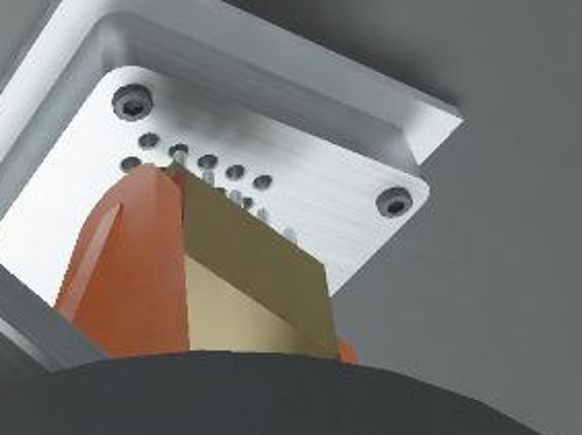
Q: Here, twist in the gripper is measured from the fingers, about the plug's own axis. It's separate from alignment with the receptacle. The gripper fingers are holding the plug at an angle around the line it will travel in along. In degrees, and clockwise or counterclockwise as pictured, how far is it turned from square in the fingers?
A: 9 degrees, counterclockwise
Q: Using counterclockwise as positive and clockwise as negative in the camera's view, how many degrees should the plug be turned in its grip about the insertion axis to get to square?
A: -9°
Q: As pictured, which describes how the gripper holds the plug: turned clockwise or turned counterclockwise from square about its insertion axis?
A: It's held turned counterclockwise from square.
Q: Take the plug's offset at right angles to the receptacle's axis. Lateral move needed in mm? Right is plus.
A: -2.6 mm
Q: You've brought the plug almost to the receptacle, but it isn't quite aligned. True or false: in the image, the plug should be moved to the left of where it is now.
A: True
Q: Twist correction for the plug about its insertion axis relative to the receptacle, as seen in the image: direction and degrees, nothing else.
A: counterclockwise 6°
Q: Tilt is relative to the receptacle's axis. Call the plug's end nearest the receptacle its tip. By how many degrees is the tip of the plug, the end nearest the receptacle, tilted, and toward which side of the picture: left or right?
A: 7° to the right
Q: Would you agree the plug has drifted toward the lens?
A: No
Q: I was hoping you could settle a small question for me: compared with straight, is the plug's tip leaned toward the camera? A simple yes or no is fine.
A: No
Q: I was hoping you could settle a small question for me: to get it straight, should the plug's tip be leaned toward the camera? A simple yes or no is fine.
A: Yes
